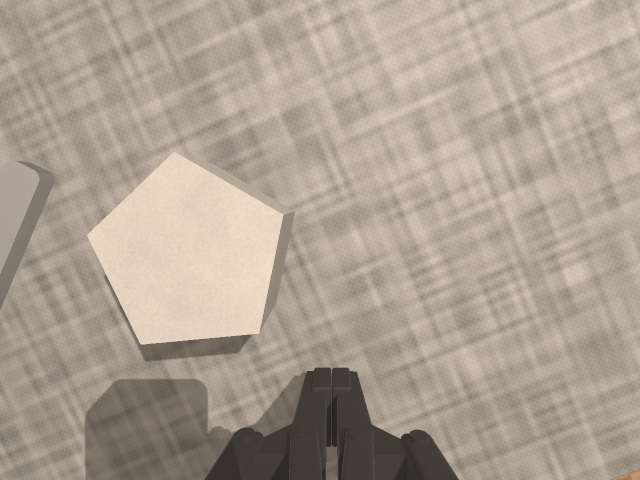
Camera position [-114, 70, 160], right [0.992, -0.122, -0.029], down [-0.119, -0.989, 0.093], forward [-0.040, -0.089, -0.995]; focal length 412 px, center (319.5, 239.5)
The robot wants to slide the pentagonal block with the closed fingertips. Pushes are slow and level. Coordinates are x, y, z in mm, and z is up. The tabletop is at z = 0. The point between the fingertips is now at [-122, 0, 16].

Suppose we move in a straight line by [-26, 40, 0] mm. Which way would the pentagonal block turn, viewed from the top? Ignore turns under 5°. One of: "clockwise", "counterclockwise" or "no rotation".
no rotation
